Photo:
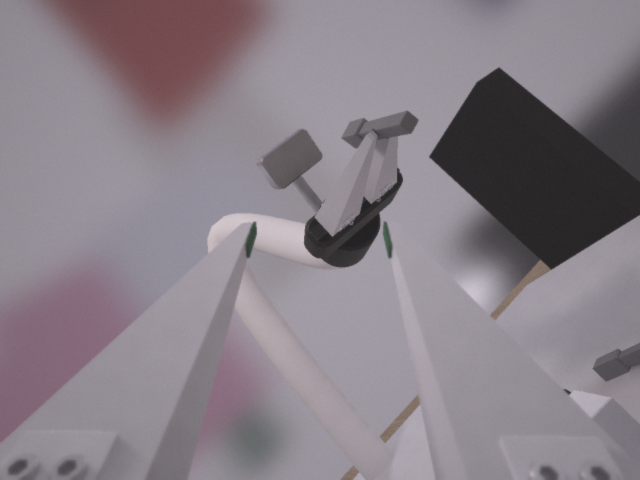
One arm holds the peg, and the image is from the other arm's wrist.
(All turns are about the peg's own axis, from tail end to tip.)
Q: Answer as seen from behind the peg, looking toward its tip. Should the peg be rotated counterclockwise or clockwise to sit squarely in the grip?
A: counterclockwise
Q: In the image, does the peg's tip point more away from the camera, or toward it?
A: toward
